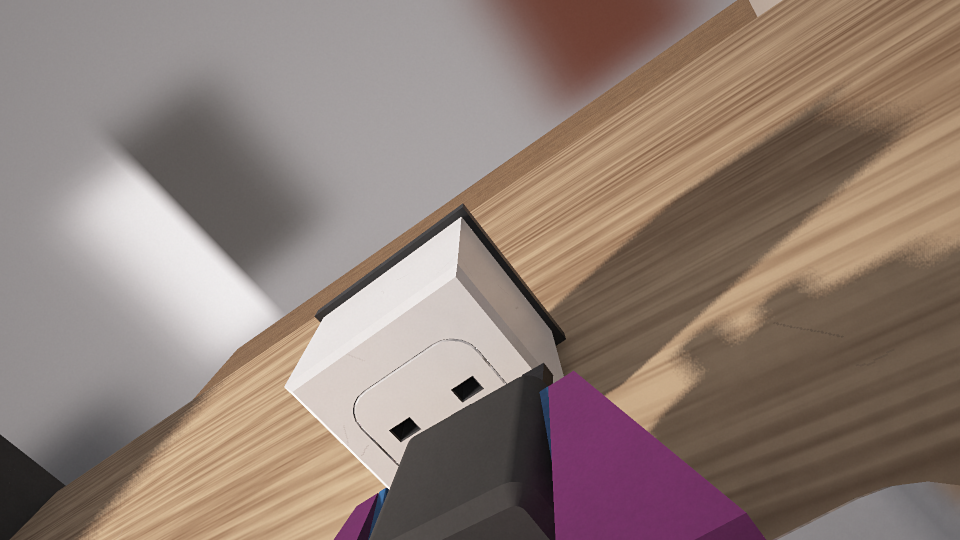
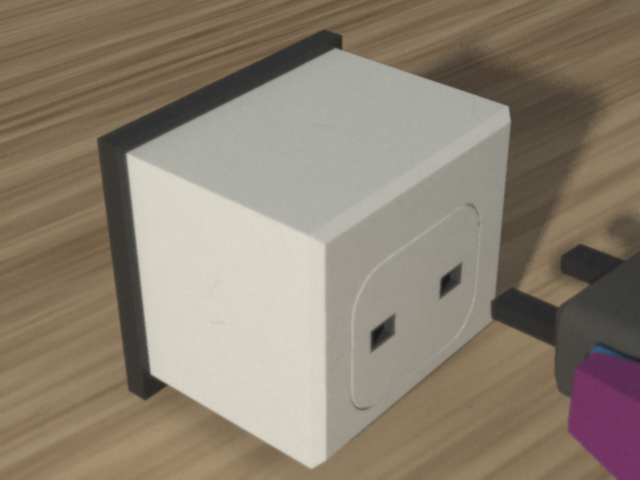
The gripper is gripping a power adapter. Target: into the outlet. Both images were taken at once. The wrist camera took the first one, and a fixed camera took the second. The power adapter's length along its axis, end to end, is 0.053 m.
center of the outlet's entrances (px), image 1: (435, 409)
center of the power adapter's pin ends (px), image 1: (501, 394)
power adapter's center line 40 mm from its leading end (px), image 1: (478, 514)
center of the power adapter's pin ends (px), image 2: (535, 278)
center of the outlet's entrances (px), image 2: (417, 306)
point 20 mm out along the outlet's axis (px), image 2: (506, 347)
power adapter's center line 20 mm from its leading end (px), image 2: (621, 314)
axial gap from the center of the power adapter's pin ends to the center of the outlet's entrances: 1.26 cm
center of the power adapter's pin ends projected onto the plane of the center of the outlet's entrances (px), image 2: (481, 256)
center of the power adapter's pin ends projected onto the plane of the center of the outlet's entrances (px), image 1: (499, 367)
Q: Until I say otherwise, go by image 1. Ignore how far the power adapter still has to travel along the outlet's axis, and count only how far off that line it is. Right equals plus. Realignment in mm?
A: -16.9 mm
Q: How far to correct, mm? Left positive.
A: 16.9 mm
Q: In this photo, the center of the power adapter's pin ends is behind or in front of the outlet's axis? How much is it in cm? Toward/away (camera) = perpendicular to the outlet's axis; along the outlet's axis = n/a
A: in front, 1.38 cm
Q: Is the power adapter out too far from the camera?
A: No
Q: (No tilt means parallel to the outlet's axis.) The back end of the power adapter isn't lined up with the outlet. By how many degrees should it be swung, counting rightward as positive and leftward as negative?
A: +8°
